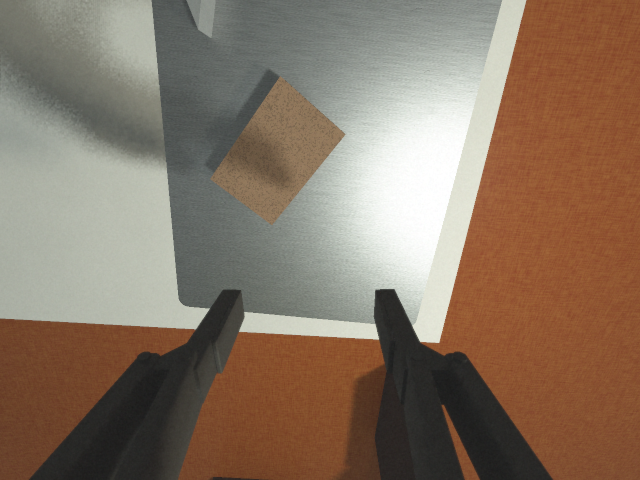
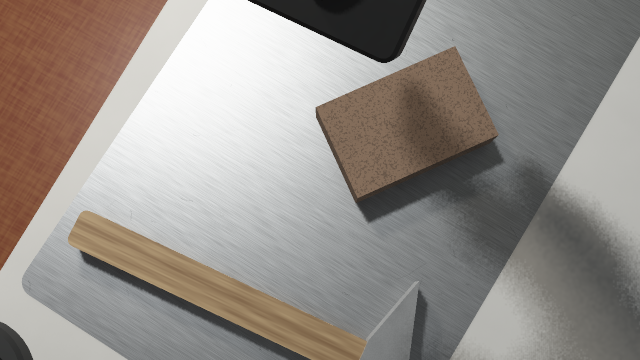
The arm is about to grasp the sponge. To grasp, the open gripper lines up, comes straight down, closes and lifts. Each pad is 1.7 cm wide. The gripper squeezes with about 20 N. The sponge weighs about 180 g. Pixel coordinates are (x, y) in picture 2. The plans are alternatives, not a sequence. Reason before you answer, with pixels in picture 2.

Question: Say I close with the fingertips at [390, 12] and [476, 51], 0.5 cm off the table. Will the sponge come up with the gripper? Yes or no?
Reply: Way in: clear.
Between the pads: nothing. They close 0.3 cm to the side of it.
Answer: No

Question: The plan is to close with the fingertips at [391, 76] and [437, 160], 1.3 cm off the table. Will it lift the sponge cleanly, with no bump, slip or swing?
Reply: Way in: a finger hits the sponge at [452, 153].
Answer: No.
